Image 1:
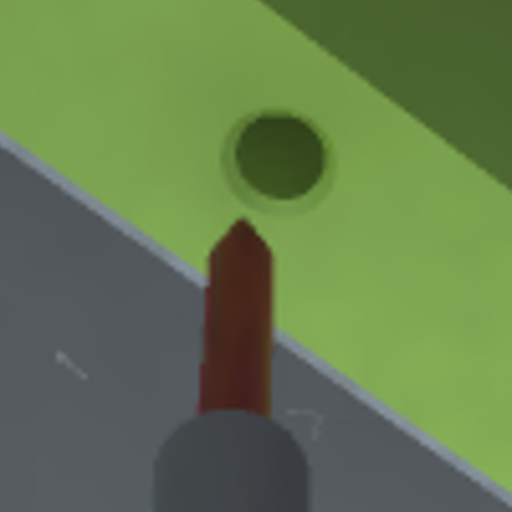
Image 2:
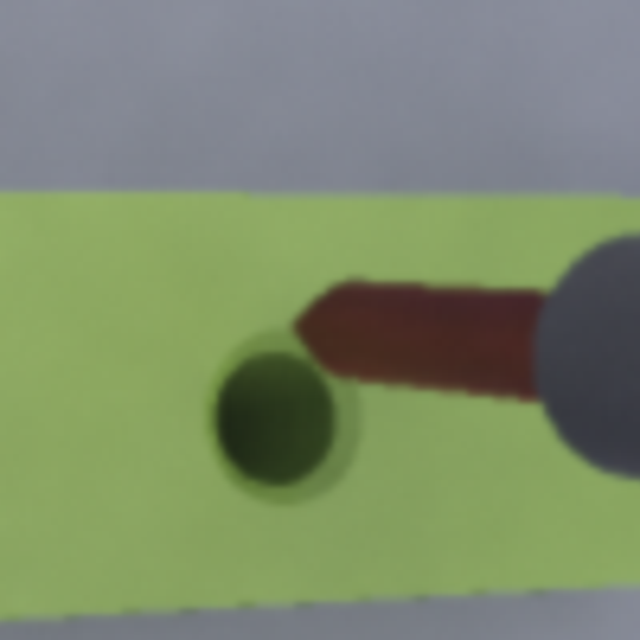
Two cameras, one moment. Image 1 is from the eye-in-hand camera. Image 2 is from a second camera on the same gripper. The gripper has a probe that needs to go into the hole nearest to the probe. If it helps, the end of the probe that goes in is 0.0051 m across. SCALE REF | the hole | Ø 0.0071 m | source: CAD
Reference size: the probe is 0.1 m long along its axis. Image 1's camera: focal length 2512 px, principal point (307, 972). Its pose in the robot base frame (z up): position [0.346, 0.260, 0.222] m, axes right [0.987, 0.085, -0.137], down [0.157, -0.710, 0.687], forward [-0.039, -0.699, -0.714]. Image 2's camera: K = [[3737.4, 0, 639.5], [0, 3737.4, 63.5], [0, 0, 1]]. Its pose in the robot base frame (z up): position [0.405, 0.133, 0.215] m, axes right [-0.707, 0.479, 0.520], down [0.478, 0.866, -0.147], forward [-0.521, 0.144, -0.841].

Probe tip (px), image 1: (243, 221)
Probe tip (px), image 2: (297, 325)
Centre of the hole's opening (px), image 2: (284, 417)

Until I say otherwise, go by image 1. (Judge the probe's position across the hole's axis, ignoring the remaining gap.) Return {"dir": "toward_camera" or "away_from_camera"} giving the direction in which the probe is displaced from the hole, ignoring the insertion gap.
{"dir": "away_from_camera"}

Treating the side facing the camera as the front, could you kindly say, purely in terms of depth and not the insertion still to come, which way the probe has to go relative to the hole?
Toward the front

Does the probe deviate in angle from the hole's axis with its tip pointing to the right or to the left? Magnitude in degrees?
Left, 7 deg
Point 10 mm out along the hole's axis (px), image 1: (259, 224)
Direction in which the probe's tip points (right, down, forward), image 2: [-0.45, 0.03, 0.89]
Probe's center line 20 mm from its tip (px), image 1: (237, 340)
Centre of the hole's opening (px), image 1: (278, 163)
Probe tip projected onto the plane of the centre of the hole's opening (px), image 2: (277, 329)
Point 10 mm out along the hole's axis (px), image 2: (373, 403)

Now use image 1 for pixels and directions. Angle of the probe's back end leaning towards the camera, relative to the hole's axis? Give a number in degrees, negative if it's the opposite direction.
5
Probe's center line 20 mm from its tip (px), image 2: (454, 339)
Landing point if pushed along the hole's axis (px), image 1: (247, 207)
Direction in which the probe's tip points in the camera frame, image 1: [0.00, -0.66, 0.75]
